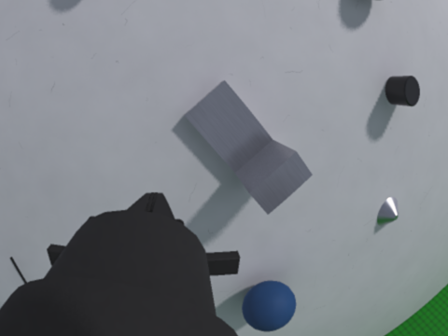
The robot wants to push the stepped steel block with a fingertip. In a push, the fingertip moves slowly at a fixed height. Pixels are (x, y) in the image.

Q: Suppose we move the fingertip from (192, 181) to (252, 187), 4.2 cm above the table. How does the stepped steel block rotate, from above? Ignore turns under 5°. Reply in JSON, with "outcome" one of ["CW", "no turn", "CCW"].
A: {"outcome": "CCW"}

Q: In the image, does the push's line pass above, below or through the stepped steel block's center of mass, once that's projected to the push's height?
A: Below it

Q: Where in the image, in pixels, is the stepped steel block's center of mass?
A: (256, 157)
